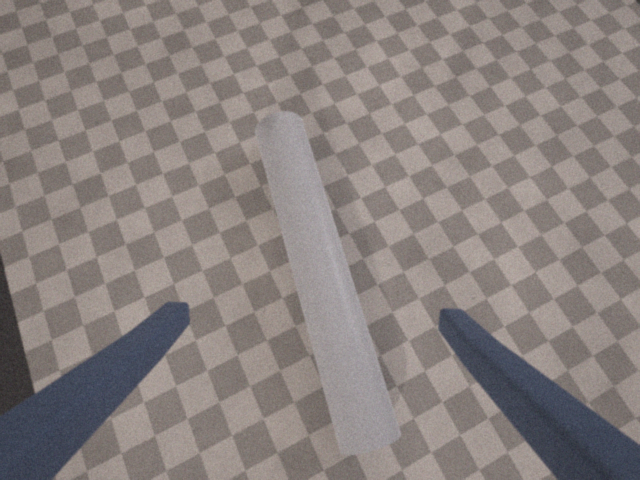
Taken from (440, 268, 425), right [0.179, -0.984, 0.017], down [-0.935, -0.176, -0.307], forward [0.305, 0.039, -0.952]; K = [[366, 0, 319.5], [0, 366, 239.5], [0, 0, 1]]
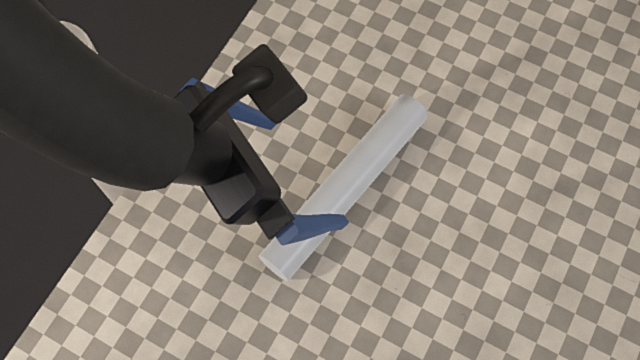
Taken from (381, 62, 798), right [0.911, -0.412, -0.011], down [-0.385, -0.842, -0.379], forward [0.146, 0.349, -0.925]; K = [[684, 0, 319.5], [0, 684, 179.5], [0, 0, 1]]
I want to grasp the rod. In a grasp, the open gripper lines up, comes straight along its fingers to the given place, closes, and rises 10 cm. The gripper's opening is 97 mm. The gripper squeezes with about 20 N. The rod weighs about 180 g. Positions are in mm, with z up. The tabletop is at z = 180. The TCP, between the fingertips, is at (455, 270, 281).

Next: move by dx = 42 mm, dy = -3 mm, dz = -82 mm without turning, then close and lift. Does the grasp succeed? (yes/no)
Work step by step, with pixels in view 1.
Open fingertips: (254, 263) and (406, 267)
Their height above the table: 18 mm
Way in: clear.
The fingers overlap it by 22 mm from their tips.
Width at the pads: 37 mm
Once gripped, the pads press on it about 15° from head-on.
Weight: about 180 g
Center of mass: (318, 264)
The pads can hold that.
Answer: yes

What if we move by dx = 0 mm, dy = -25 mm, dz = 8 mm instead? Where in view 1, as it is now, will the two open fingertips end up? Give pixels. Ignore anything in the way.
(249, 324) and (514, 330)

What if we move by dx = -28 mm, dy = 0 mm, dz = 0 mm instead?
(167, 390) and (432, 396)

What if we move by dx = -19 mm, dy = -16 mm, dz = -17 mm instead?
(227, 373) and (460, 378)

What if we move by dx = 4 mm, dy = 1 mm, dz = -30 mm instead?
(211, 313) and (417, 318)

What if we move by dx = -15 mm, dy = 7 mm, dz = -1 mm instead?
(161, 349) and (416, 355)

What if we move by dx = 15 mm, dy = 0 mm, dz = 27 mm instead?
(176, 258) and (469, 265)

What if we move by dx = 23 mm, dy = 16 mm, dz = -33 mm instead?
(192, 269) and (389, 274)
